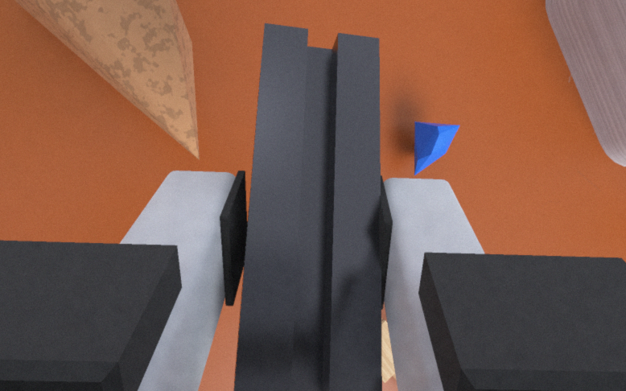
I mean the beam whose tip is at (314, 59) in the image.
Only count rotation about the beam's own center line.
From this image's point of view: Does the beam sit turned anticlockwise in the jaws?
No
